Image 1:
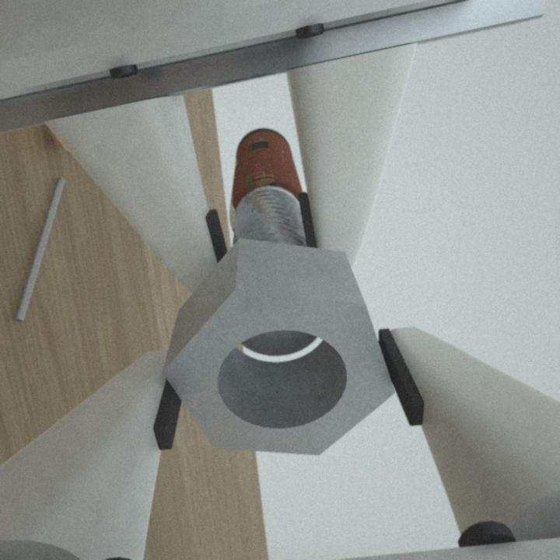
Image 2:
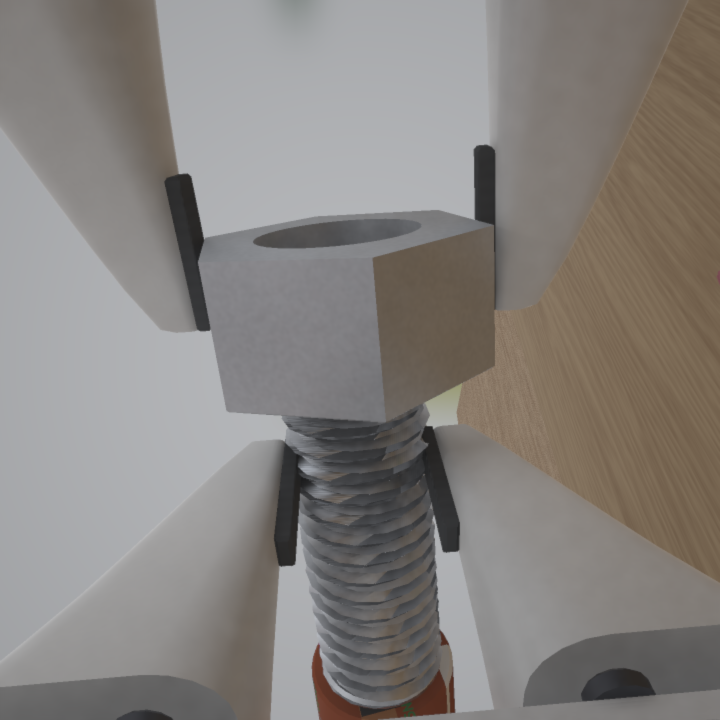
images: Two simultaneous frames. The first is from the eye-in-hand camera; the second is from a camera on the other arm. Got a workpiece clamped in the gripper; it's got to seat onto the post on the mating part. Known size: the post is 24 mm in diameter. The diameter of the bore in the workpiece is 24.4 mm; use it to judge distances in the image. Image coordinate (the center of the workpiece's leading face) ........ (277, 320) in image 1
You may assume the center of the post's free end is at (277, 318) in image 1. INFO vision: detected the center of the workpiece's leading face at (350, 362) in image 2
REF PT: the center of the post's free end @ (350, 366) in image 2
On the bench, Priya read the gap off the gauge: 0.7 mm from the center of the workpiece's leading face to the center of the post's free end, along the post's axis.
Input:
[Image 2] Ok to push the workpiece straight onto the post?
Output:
Yes. It's lined up and straight, so push it straight on.
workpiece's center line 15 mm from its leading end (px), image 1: (281, 363)
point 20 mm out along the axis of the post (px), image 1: (282, 378)
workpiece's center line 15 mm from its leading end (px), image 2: (341, 268)
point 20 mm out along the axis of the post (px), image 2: (337, 239)
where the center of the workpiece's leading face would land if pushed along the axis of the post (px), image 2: (351, 366)
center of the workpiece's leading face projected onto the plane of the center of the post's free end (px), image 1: (277, 318)
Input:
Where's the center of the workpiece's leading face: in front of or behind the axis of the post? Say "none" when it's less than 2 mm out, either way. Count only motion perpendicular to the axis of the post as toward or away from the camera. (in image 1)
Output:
none
